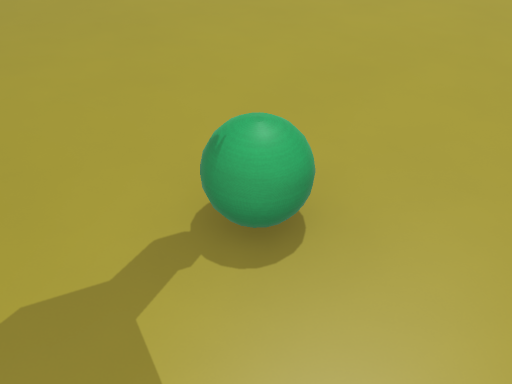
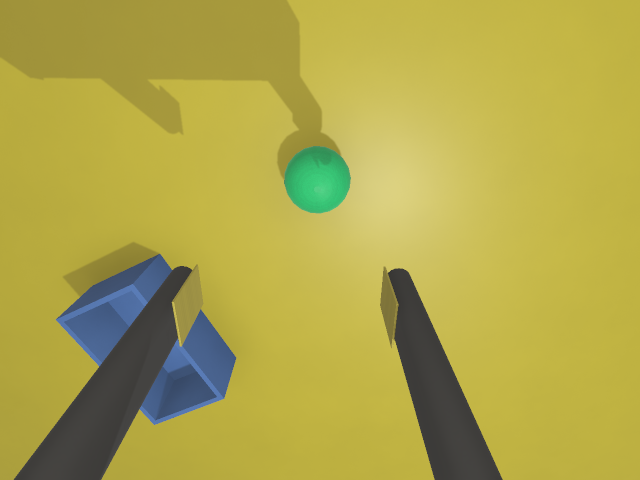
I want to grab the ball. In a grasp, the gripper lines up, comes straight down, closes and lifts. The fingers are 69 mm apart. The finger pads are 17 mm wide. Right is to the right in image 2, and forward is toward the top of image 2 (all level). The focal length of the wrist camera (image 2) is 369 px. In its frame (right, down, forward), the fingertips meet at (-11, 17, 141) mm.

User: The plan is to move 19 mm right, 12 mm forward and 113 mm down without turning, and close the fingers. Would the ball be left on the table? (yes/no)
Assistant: no

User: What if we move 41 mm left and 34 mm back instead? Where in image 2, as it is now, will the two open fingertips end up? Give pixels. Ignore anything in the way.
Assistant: (112, 354) and (277, 356)

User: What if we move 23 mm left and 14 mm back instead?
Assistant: (146, 315) and (320, 317)

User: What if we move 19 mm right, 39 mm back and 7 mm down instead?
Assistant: (260, 352) and (416, 353)

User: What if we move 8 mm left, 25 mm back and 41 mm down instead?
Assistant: (215, 285) and (350, 287)

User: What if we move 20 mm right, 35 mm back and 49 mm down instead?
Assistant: (272, 293) and (399, 294)

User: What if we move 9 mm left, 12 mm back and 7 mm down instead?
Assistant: (187, 301) and (355, 302)

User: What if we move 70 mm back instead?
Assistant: (220, 416) and (371, 417)

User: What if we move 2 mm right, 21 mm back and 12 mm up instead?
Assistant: (205, 348) and (388, 350)
